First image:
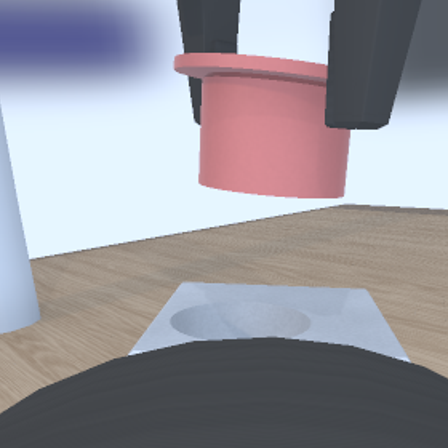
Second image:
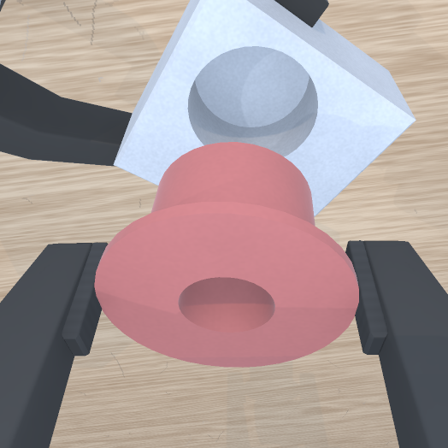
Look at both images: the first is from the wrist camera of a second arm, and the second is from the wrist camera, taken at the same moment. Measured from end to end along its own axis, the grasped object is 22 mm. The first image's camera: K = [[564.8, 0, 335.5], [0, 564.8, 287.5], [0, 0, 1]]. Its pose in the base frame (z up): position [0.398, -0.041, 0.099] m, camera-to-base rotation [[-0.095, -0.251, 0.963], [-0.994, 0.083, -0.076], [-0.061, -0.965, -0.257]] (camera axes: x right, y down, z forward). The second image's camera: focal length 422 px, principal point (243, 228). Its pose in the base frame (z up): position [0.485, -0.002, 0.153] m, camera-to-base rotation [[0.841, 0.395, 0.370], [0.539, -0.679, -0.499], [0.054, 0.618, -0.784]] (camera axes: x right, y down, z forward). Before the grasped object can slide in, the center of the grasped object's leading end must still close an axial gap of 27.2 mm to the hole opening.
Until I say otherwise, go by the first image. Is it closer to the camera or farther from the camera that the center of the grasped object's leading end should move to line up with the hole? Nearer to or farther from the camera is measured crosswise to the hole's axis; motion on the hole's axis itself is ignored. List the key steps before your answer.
The first image: leading end at (272, 188), hole at (242, 319)
The second image: leading end at (234, 207), hole at (252, 111)
Let g be the gap along the axis, d the offset away from the first image's camera, and s the offset to the right in the first image
s ≈ 5.3 mm
In the first image it looks 25.6 mm out along the axis: 0.96 g + 0.29 d - 0.01 s = 25.6
In the second image it looks -3.8 mm across the axis (right is positive): 0.84 d - 0.55 s = -3.8
Solving: g = 27.0 mm, d = -1.1 mm
=> Farther
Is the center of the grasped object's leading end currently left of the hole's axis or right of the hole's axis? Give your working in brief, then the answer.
Leading end at (272, 188), hole at (242, 319)
Gap along the axis ≈ 27.2 mm
Pushed straight in, it lands at (267, 322)
Its miss has a component of 25.9 px right
Scale that way ≈ 4.89 px/mm
Offset = 25.9 / 4.89 = 5.3 mm
=> Right
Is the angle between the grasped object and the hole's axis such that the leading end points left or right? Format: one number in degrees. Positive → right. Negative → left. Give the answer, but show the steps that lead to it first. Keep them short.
Leading end at (272, 188)
20 mm back along its center line: (279, 80)
If it were straight, that would be at (276, 80)
The difference has a component of 3.5 px right
At about 5.4 px/mm, that's 3.5 / 5.4 = 0.6 mm
Its rear end leans asin(0.6 / 20) = 2° that way, so its leading end points left
=> -2
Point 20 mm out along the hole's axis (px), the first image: (244, 223)
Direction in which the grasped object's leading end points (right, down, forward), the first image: [-0.10, 0.96, 0.25]
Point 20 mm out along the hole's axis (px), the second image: (254, 165)
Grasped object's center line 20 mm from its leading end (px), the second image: (227, 298)
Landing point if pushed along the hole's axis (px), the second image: (236, 127)
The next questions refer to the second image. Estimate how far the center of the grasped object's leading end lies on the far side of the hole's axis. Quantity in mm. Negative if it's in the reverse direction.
3.9
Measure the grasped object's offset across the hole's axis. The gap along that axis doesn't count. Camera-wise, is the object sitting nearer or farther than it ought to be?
farther
